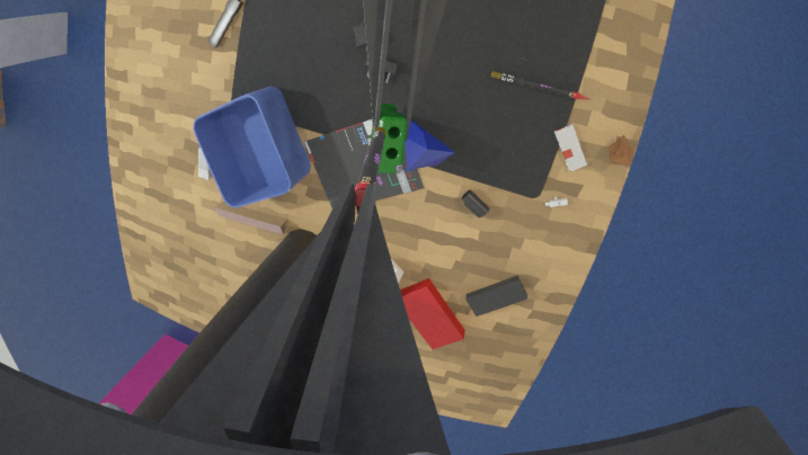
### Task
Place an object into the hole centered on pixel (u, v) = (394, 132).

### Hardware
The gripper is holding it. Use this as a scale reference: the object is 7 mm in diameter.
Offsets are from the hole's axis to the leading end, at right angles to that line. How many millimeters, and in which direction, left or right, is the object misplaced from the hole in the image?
10.8 mm, left
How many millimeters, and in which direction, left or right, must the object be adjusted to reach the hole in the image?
10.8 mm, right
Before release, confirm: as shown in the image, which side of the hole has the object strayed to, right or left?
Left
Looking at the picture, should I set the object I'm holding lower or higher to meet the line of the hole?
lower
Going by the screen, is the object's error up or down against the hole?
The error is up on the screen.
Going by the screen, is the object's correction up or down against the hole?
The correction is down on the screen.
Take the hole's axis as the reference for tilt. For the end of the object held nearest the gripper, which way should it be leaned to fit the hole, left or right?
right
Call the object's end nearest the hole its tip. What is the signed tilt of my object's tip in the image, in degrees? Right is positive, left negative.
9°
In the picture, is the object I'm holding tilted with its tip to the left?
No
